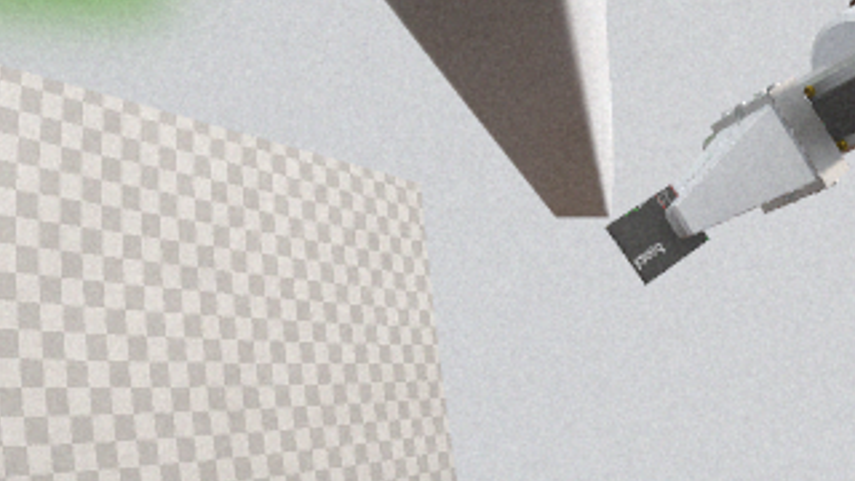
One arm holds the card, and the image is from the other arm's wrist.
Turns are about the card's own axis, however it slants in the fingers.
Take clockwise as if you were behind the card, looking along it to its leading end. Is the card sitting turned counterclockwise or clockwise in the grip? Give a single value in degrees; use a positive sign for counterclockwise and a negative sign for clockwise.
-7
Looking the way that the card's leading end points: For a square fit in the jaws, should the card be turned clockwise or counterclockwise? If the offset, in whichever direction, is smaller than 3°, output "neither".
counterclockwise
